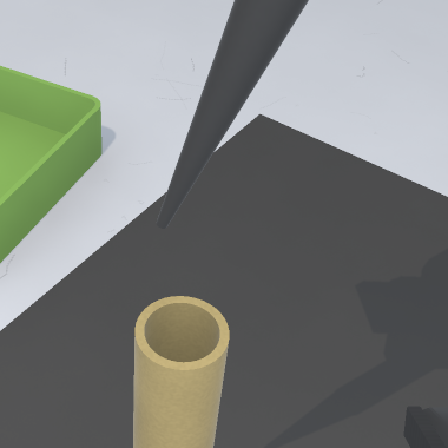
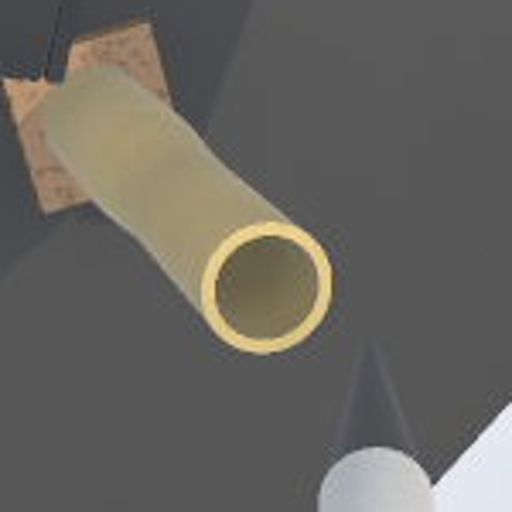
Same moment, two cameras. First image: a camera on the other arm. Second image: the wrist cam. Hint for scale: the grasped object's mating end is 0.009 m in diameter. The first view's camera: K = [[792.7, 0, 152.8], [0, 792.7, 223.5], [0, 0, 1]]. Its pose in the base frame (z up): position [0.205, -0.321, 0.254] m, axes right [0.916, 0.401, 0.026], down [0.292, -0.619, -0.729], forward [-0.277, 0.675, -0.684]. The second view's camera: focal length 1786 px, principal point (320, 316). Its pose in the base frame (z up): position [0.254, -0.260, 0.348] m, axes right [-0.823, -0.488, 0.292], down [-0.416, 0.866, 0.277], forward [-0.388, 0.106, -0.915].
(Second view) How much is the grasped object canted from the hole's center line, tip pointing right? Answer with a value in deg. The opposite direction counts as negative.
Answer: 17.8
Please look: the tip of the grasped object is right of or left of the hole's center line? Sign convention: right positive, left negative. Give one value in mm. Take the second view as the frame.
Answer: 4
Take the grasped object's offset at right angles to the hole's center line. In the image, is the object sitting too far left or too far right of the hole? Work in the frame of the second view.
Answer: Right
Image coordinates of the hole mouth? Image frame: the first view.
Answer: (182, 331)
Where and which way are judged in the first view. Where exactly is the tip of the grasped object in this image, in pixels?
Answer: (161, 224)
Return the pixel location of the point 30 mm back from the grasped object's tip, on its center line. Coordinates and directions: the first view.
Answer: (240, 60)
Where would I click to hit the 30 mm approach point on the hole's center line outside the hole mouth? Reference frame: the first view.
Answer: (192, 203)
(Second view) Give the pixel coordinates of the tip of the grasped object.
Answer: (369, 347)
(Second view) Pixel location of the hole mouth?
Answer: (267, 288)
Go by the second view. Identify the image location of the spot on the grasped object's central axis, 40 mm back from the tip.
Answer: (375, 478)
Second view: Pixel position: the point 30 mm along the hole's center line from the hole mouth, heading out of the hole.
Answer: (341, 362)
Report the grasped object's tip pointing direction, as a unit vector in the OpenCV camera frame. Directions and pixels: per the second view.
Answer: [0.01, -0.27, 0.96]
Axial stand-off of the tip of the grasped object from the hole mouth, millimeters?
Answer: 26 mm
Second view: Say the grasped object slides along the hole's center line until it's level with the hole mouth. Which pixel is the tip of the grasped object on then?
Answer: (302, 285)
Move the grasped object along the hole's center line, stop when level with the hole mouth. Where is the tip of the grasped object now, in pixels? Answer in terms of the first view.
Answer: (156, 333)
